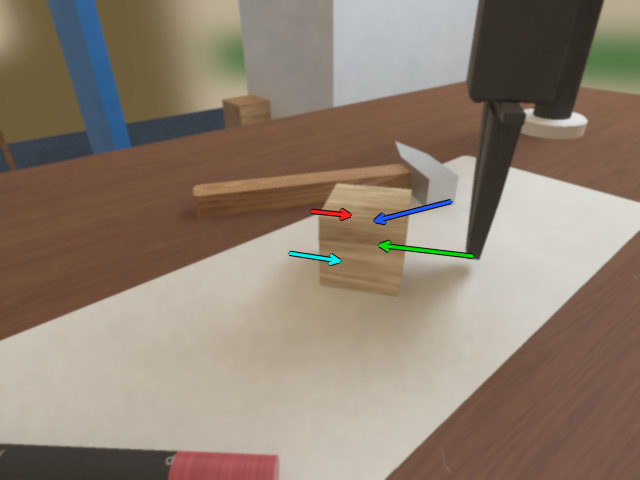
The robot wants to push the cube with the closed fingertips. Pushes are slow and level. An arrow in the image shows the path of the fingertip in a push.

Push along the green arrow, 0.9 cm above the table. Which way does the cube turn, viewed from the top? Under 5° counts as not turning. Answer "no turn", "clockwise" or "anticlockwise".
anticlockwise
